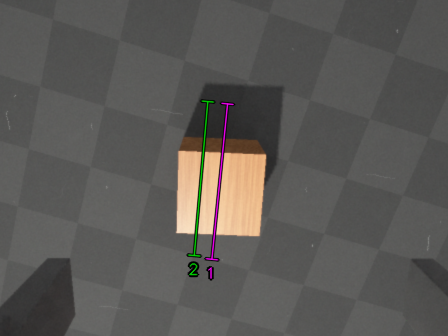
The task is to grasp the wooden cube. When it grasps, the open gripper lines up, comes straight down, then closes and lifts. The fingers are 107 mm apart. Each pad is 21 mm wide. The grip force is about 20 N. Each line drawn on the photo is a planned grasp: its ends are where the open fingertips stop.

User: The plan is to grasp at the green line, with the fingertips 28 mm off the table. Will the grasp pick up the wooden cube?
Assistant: Yes.
